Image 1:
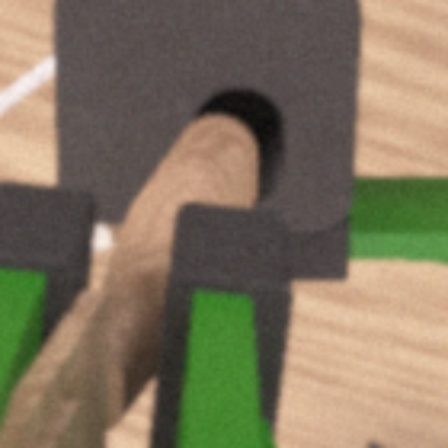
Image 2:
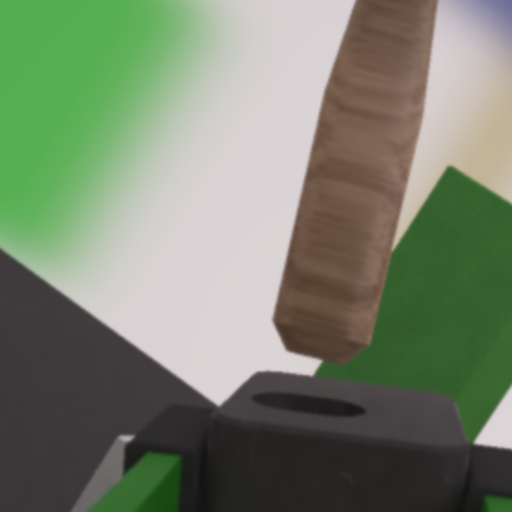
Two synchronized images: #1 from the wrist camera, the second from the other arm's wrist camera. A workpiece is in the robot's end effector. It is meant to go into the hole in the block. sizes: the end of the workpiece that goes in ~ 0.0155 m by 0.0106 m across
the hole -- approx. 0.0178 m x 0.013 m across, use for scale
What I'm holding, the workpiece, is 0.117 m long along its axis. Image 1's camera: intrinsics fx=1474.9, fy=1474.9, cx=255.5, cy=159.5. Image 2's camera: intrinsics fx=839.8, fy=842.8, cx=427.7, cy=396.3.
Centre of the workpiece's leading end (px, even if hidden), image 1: [220, 165]
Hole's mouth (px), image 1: [238, 148]
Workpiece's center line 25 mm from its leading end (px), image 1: [192, 217]
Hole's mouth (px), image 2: [309, 404]
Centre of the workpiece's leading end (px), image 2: [315, 357]
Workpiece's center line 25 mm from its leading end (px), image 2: [352, 198]
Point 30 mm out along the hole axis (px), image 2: [332, 206]
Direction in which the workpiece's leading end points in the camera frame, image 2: [-0.24, 0.97, 0.07]
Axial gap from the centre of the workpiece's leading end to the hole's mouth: 7 mm
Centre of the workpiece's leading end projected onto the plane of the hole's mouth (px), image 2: [309, 401]
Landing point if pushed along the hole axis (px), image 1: [222, 148]

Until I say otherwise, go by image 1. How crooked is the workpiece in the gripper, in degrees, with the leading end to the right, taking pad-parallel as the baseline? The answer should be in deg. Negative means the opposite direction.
7

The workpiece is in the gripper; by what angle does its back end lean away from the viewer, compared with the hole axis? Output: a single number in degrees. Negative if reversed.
-6

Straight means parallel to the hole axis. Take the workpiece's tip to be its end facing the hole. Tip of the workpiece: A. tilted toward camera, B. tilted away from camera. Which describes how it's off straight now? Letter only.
B

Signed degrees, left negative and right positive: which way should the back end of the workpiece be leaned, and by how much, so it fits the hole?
+6°

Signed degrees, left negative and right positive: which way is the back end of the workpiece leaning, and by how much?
-6°

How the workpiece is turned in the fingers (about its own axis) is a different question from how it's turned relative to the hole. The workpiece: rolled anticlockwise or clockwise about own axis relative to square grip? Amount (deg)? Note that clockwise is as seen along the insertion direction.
5° anticlockwise

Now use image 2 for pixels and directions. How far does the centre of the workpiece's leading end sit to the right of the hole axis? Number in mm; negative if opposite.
0

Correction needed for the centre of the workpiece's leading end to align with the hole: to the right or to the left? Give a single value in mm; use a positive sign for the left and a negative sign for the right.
0
